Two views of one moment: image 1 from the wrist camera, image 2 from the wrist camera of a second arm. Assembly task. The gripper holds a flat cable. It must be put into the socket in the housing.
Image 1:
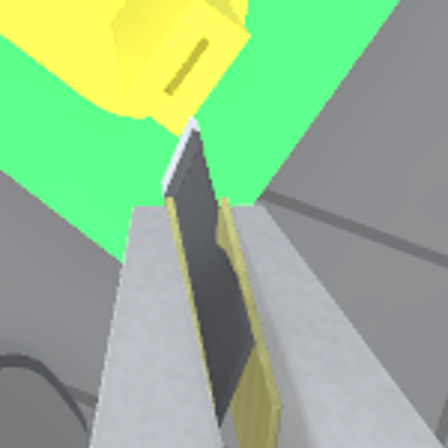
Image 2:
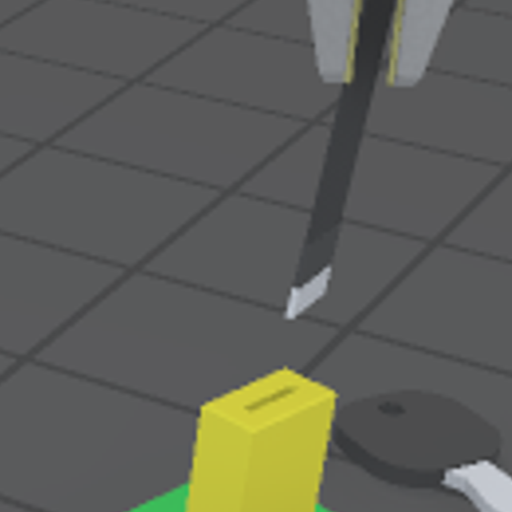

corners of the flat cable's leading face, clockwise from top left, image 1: [189, 116], [196, 120], [168, 185], [161, 182]
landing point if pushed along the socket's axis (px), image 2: [292, 377]
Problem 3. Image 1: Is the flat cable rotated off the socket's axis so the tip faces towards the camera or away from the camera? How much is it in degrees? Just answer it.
5.9° away
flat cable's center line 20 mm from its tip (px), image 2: [342, 154]
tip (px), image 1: [179, 151]
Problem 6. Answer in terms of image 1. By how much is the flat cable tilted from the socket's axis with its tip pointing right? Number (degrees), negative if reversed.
1.5
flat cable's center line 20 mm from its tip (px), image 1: [194, 226]
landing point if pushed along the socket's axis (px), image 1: [168, 114]
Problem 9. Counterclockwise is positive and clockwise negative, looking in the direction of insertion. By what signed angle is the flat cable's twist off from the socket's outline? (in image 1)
+11.5°
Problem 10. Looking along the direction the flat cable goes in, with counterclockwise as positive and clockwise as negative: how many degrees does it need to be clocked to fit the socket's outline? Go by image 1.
-11.5°
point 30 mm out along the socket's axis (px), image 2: [308, 162]
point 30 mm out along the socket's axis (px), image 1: [232, 185]
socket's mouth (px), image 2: [269, 397]
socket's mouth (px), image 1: [187, 67]
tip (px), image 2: [305, 304]
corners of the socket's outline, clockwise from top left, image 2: [242, 405], [288, 384], [296, 388], [250, 409]
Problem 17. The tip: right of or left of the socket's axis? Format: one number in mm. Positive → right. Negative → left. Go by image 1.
-4
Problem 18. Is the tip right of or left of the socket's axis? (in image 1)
left
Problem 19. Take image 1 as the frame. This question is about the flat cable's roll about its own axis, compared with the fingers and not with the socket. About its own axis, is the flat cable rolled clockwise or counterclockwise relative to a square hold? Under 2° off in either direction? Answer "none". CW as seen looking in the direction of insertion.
clockwise
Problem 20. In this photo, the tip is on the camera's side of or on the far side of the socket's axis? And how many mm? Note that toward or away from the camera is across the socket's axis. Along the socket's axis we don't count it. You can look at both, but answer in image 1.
5 mm to the far side
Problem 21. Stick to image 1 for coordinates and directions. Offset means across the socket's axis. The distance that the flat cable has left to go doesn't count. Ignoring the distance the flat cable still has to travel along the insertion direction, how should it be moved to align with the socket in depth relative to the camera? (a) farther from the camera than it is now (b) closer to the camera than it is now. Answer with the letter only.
b
